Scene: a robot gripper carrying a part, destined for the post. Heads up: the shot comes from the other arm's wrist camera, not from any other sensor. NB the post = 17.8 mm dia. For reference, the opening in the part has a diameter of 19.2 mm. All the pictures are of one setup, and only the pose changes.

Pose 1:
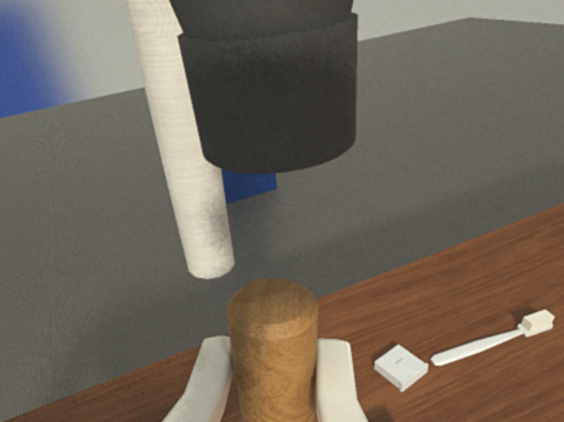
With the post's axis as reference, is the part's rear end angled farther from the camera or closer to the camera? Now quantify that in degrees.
0.0°
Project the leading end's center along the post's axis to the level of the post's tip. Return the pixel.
(283, 298)

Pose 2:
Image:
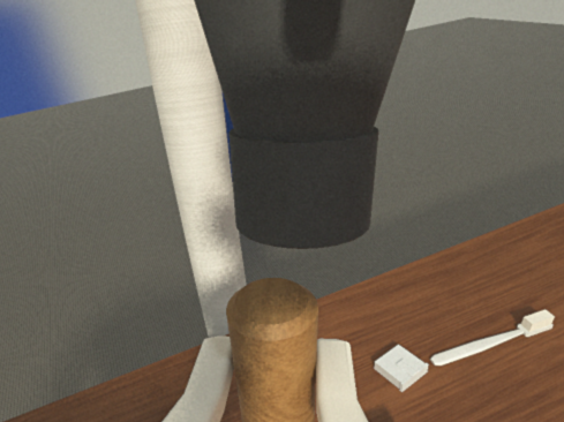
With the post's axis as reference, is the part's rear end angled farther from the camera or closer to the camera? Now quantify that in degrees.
farther, 9.3°
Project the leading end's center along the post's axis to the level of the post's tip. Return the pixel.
(302, 295)

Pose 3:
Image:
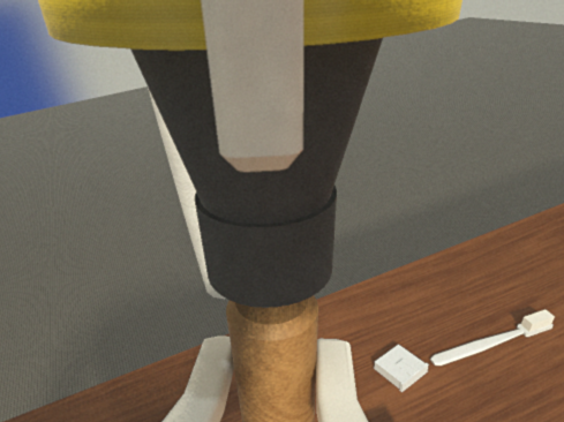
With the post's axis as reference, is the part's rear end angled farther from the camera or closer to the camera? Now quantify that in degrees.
0.0°
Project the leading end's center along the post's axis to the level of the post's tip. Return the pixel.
(271, 299)

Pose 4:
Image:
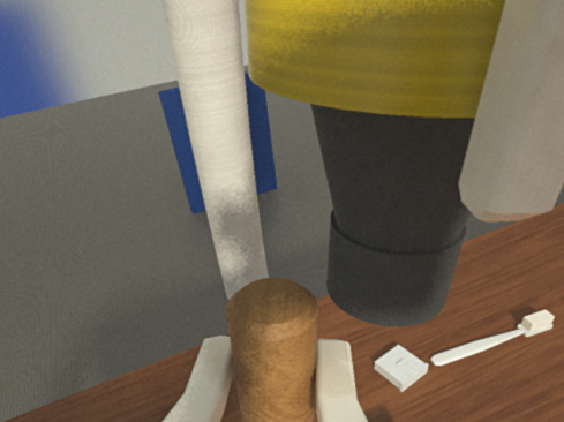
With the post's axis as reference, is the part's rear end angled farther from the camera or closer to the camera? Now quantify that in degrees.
farther, 0.6°
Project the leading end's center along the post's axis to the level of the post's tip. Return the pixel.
(384, 290)

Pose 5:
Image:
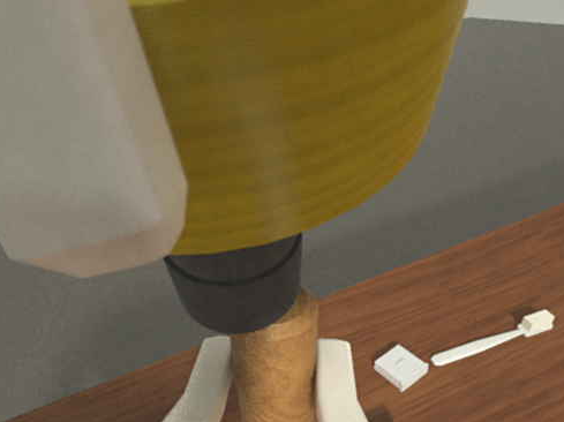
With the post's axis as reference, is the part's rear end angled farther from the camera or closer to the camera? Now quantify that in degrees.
closer, 18.4°
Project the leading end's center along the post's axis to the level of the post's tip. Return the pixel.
(241, 301)

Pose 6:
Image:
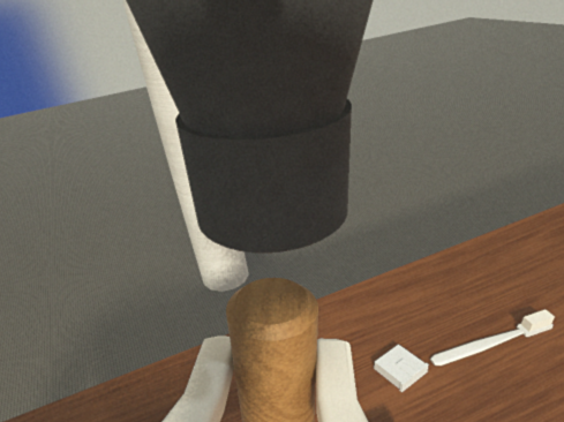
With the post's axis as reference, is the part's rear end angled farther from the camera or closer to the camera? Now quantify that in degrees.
closer, 0.1°
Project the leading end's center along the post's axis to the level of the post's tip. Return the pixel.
(277, 316)

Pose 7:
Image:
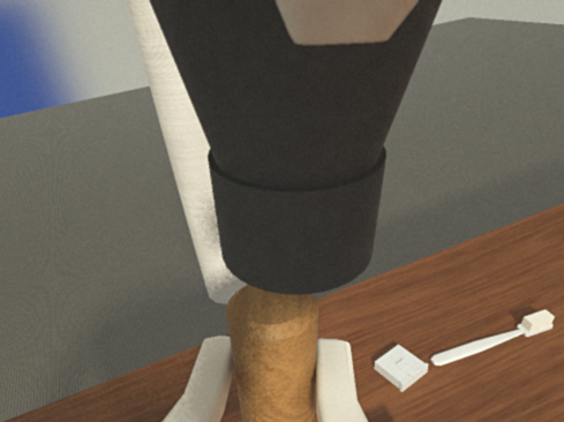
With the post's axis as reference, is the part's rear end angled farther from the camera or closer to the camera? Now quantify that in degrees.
closer, 2.1°
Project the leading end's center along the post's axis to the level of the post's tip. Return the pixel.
(296, 328)

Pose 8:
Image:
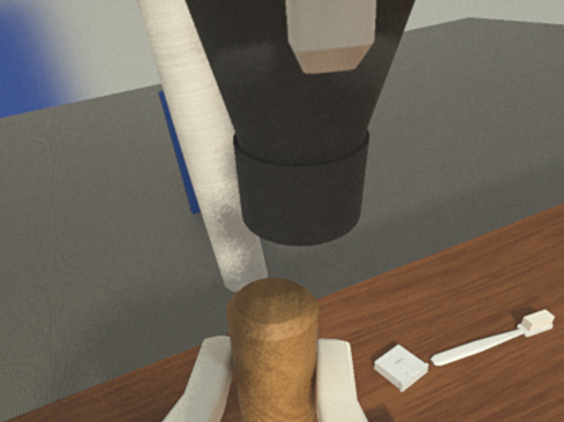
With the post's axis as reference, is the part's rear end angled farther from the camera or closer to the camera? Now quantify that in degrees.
closer, 5.2°
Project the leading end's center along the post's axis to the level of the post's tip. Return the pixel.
(300, 268)
